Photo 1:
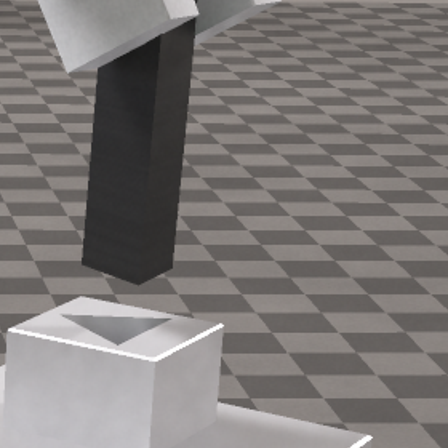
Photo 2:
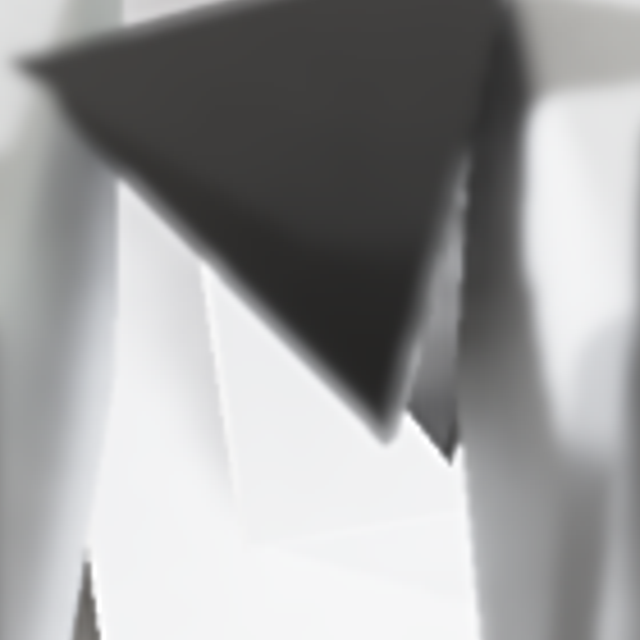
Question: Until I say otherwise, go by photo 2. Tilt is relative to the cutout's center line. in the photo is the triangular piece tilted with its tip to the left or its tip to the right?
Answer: right
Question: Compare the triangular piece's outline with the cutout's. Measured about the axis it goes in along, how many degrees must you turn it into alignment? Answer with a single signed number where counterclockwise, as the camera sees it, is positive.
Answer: -6 degrees
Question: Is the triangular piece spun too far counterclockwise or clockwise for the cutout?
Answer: Counterclockwise
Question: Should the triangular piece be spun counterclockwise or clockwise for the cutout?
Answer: Clockwise
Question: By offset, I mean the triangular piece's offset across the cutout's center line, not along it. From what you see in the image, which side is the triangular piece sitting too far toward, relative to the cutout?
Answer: The left
